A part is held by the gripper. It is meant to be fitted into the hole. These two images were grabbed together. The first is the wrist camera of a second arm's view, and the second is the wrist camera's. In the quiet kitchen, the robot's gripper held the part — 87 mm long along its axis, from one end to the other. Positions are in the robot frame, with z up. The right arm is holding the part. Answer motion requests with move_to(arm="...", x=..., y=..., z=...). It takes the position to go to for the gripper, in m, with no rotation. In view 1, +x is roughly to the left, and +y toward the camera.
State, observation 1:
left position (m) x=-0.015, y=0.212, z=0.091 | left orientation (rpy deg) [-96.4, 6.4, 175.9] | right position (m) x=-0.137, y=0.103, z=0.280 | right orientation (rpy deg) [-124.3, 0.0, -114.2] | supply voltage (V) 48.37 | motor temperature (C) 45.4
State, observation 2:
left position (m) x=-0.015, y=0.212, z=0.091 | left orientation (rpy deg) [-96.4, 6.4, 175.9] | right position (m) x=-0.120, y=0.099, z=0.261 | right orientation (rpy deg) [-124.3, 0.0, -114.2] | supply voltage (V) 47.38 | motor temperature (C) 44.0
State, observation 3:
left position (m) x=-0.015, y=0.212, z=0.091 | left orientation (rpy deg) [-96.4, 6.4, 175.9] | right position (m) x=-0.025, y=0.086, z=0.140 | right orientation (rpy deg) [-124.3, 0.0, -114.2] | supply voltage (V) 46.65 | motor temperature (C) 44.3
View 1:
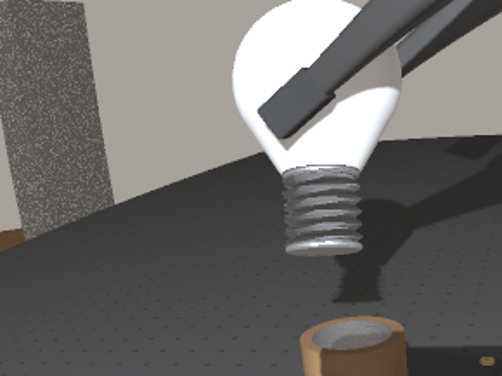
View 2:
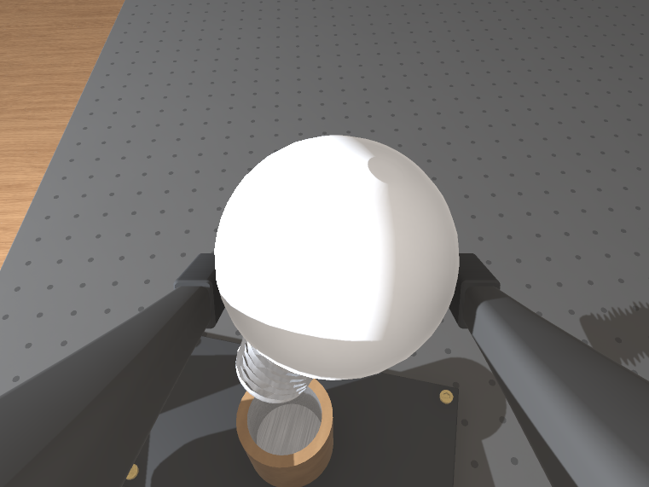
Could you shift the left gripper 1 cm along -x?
move_to(arm="left", x=-0.025, y=0.212, z=0.091)
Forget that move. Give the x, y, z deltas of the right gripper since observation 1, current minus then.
x=0.112, y=-0.017, z=-0.140
